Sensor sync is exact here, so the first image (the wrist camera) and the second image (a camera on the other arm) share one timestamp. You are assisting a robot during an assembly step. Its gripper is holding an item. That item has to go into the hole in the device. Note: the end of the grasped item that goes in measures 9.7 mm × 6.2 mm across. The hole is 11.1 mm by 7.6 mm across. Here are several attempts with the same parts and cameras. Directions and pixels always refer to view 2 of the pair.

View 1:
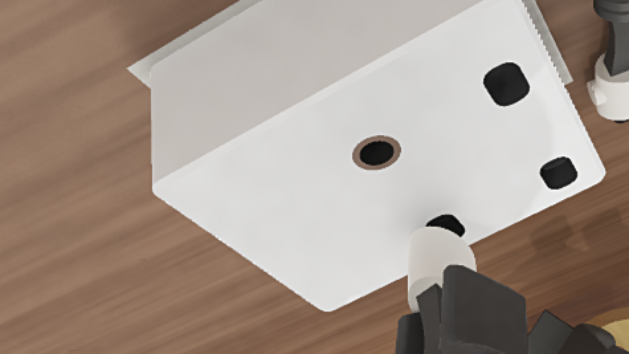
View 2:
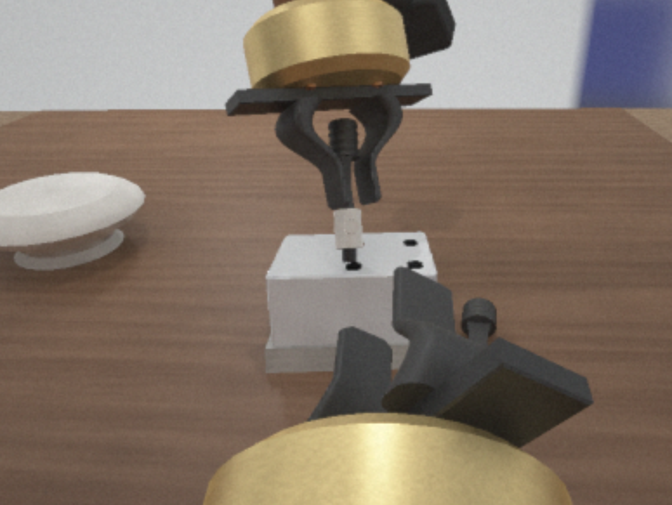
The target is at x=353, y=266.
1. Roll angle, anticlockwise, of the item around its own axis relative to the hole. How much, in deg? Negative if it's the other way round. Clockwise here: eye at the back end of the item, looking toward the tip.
11.9
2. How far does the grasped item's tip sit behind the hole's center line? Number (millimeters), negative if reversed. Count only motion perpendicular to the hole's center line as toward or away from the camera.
0.2
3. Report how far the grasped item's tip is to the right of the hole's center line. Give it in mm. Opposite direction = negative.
-1.7
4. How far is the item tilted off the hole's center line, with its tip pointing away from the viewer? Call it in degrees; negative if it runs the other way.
-21.7
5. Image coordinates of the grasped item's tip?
x=349, y=262
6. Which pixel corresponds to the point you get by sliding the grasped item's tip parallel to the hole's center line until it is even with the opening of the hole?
x=350, y=266
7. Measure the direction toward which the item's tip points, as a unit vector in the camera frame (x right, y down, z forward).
[0.05, 1.00, -0.02]

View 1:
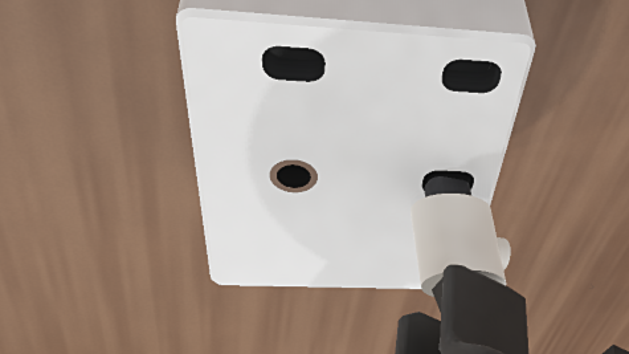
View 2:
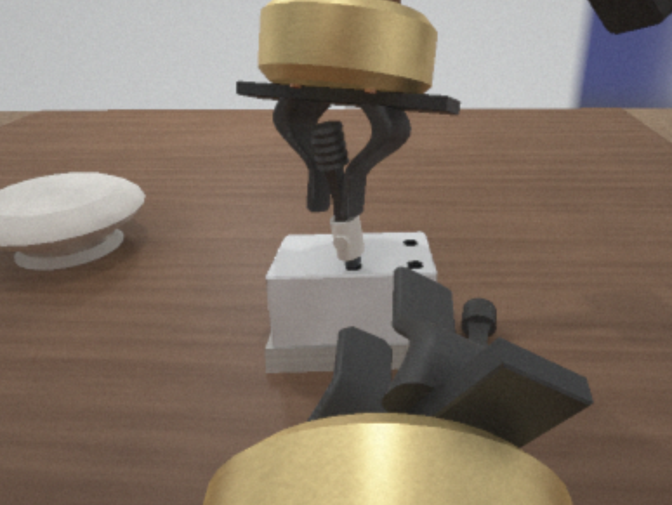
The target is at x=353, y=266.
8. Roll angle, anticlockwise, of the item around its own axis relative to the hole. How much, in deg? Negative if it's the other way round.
-16.1
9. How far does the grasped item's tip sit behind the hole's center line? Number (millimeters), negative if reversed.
0.4
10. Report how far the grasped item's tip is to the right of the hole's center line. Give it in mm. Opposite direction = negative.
0.0
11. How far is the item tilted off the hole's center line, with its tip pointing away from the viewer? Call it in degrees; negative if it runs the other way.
4.5
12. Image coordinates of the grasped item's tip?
x=353, y=264
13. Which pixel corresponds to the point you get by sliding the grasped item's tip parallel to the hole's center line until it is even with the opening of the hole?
x=353, y=266
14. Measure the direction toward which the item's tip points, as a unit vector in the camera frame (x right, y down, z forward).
[0.15, 0.89, 0.42]

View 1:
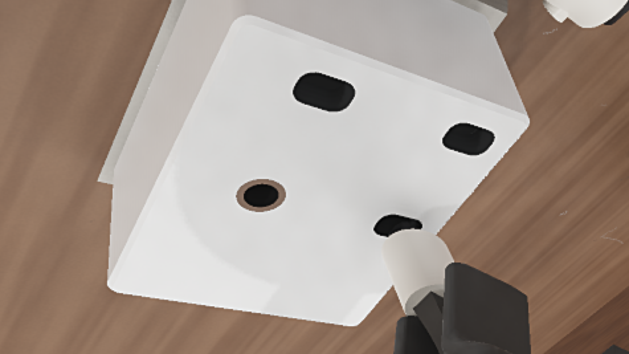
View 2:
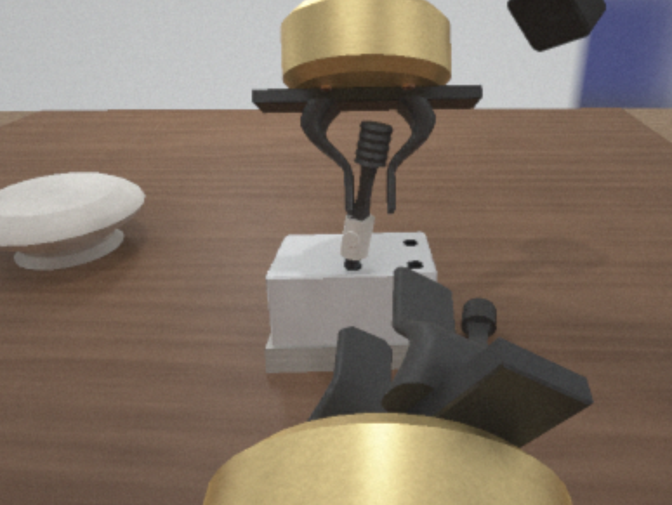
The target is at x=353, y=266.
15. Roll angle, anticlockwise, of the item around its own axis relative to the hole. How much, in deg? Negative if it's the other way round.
-15.9
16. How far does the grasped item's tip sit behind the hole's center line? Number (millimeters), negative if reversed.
-2.7
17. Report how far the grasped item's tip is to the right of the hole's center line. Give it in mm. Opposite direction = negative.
-0.9
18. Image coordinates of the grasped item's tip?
x=351, y=266
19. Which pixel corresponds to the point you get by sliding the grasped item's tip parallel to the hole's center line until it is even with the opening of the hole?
x=351, y=268
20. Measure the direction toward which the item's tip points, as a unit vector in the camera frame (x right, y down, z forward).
[-0.19, 0.92, 0.33]

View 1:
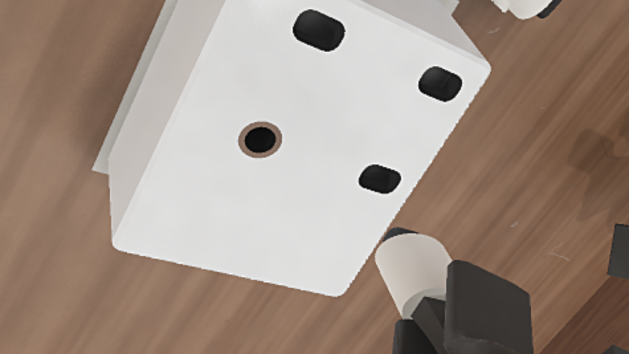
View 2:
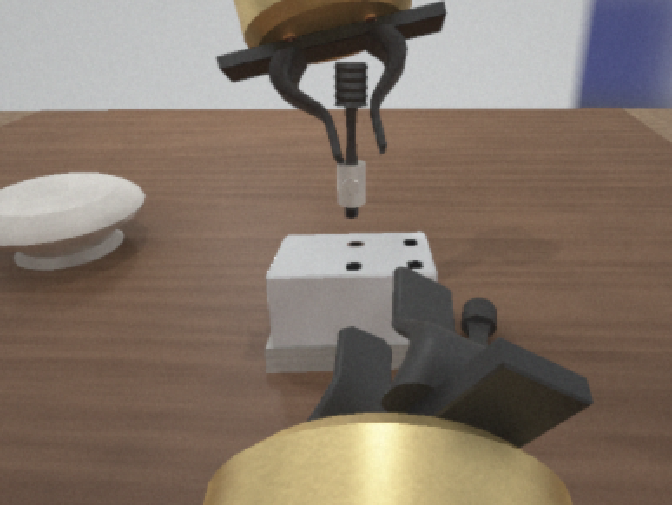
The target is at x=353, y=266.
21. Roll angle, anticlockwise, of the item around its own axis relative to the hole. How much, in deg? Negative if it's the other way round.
0.2
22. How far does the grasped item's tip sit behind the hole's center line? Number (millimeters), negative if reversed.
1.9
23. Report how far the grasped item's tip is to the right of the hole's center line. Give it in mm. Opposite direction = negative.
0.0
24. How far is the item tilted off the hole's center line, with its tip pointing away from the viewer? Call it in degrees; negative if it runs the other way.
0.8
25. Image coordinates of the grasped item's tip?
x=351, y=215
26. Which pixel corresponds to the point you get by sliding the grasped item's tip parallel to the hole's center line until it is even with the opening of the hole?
x=353, y=265
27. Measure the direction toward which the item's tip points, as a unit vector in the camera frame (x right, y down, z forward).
[-0.02, 0.93, 0.36]

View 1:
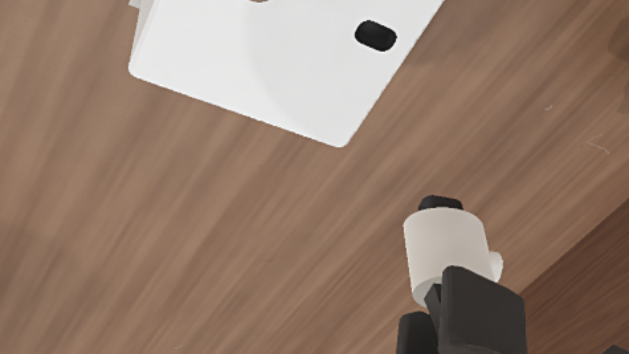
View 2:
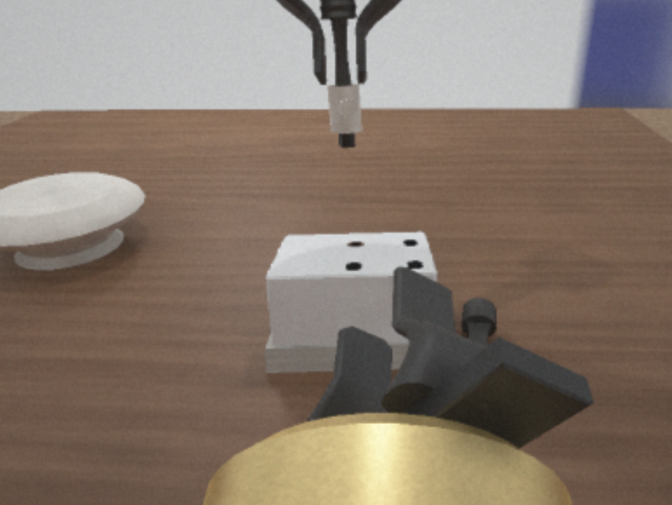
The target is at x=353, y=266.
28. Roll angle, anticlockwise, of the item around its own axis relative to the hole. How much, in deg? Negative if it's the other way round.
10.5
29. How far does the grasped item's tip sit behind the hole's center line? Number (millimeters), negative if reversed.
-10.3
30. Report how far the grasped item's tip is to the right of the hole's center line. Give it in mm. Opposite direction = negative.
-0.5
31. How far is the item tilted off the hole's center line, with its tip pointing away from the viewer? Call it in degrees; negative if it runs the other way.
0.1
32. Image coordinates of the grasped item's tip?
x=347, y=146
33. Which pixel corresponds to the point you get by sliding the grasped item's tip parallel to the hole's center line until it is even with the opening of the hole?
x=352, y=274
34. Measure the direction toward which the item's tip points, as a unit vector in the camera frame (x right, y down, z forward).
[0.04, 0.94, 0.35]
